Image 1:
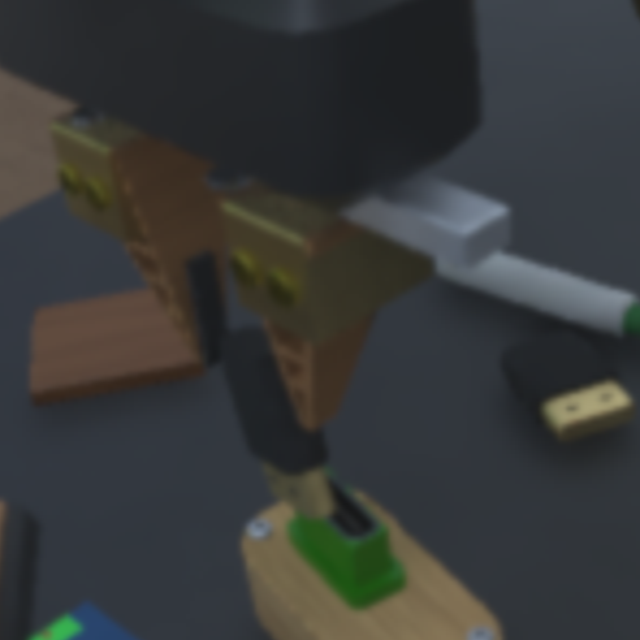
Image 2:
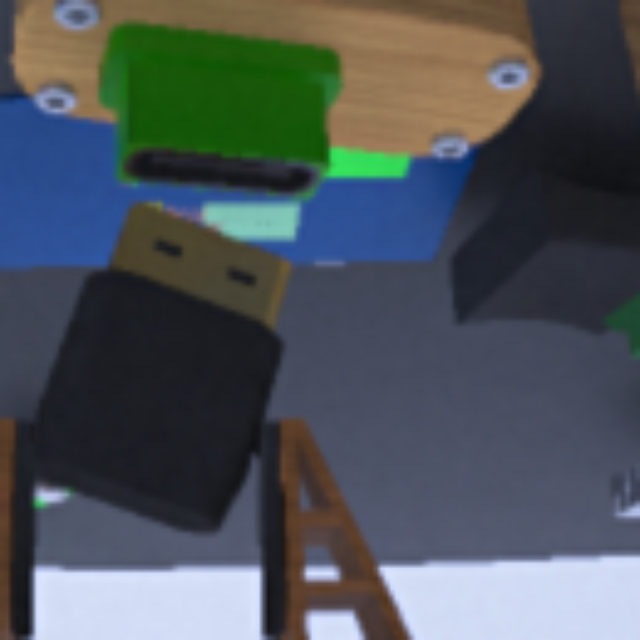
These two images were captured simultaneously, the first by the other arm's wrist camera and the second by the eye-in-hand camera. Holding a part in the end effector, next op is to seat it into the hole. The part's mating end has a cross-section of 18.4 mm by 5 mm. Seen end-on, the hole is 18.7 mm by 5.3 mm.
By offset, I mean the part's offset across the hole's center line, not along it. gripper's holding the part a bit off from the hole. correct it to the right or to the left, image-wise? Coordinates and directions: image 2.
to the right

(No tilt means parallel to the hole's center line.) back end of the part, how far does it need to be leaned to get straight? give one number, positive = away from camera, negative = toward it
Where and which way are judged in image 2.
+4°

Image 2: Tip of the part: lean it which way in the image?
Left

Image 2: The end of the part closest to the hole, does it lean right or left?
It leans right.

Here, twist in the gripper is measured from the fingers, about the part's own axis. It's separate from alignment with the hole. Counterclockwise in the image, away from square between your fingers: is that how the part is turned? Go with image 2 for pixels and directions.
No

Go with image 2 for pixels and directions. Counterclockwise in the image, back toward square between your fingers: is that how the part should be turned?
Yes

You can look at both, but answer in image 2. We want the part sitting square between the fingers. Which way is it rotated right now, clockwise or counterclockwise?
Right now it's rotated clockwise, by 13°.

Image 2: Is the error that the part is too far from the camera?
Yes

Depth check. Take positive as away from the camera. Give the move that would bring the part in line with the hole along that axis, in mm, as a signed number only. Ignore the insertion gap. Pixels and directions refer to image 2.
-6.2

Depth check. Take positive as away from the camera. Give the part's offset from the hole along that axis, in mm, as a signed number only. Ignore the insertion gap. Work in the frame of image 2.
+6.2
